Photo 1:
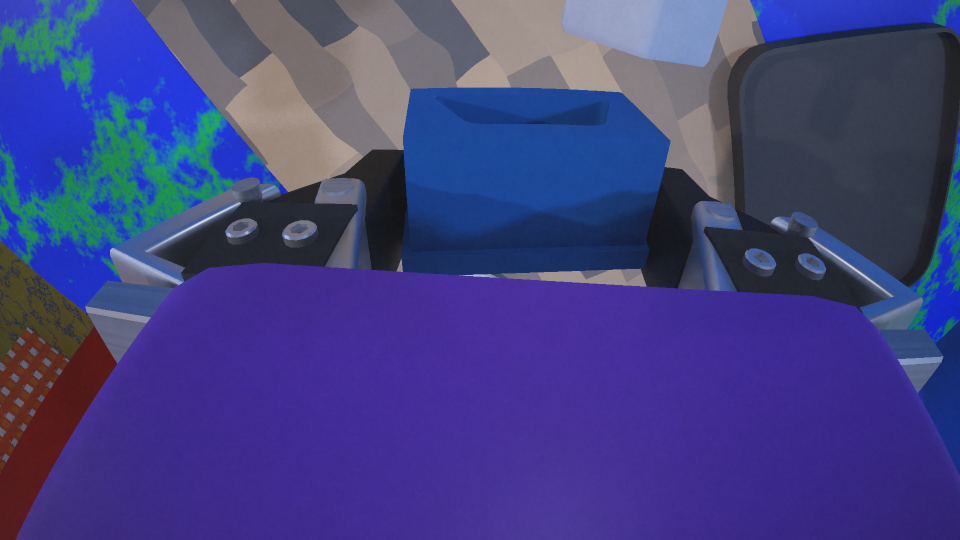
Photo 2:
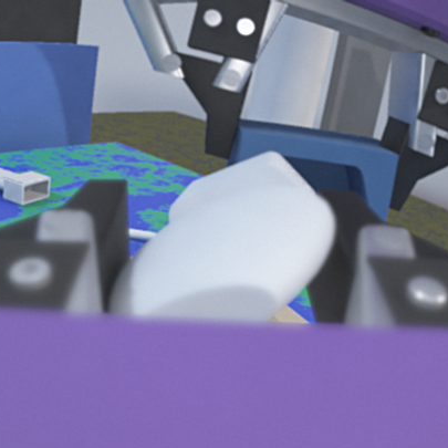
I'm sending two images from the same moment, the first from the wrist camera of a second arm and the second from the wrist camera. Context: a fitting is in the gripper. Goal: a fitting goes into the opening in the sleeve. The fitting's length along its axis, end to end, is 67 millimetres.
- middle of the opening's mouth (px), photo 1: (530, 108)
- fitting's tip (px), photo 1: (647, 49)
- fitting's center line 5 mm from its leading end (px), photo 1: (655, 22)
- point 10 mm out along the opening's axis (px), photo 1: (535, 49)
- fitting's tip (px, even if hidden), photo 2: (242, 193)
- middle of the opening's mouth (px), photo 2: (316, 187)
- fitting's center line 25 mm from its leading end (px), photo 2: (233, 221)
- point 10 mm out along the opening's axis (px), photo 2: (325, 197)
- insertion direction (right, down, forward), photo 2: [0.08, -0.41, 0.91]
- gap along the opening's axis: 11 mm
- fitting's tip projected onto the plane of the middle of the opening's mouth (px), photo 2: (239, 183)
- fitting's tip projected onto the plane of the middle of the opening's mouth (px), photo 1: (637, 110)

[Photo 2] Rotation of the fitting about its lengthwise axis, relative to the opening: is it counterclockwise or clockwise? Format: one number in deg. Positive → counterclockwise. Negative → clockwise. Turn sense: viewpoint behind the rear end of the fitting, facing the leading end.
29

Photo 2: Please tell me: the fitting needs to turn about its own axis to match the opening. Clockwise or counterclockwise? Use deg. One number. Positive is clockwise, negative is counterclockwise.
29

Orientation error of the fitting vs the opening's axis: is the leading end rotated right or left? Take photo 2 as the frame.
right

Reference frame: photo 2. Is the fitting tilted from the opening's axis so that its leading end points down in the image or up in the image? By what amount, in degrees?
1° down

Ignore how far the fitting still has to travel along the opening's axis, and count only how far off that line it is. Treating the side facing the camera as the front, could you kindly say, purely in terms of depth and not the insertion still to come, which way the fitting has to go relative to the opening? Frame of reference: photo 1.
Toward the front

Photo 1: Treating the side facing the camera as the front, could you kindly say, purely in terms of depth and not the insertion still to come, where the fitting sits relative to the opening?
Behind it
